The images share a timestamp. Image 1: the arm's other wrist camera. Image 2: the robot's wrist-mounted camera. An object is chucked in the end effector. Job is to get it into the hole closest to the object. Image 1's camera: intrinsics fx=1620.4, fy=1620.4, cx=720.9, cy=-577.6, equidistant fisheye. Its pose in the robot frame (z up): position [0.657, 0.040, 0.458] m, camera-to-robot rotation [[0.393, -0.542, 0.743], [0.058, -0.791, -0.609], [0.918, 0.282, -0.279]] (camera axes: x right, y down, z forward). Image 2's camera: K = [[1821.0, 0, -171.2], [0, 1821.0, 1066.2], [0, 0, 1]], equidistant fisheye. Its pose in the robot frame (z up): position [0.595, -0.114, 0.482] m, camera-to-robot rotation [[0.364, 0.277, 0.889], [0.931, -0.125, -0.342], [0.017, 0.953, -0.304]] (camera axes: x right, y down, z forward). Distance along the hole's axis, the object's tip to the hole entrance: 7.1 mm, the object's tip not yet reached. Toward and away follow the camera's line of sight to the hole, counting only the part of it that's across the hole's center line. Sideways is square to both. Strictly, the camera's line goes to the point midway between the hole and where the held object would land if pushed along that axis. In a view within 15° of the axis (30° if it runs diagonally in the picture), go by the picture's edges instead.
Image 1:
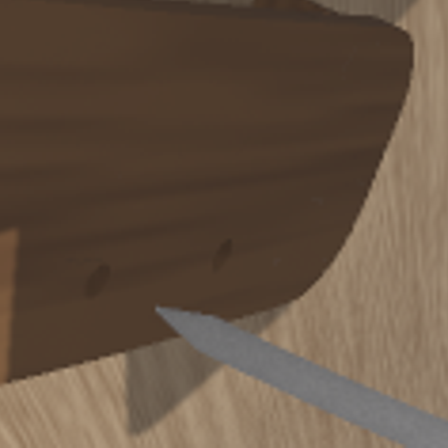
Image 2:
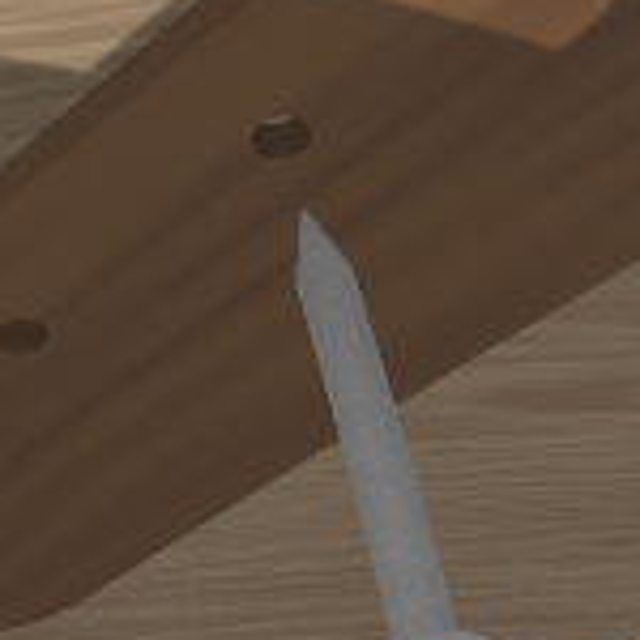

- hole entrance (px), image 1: (97, 281)
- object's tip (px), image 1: (157, 309)
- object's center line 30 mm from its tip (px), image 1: (427, 434)
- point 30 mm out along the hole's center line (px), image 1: (352, 425)
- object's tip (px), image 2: (304, 214)
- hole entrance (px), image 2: (282, 137)
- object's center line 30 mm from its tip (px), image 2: (412, 584)
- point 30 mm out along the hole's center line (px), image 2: (355, 474)
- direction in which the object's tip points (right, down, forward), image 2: [-0.09, -0.96, 0.28]
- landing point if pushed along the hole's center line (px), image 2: (288, 143)
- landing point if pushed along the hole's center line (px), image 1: (100, 274)

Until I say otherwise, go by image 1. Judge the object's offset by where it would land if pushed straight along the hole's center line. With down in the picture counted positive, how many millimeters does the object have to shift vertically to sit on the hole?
0.8 mm

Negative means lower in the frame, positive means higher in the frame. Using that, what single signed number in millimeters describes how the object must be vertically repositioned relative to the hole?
-0.8 mm

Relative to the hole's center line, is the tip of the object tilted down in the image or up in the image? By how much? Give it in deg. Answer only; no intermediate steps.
down, 3°

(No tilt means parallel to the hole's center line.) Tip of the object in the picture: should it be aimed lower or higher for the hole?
higher

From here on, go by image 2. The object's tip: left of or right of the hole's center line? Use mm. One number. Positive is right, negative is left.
0.3

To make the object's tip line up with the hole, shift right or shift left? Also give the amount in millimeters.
left, 0.3 mm
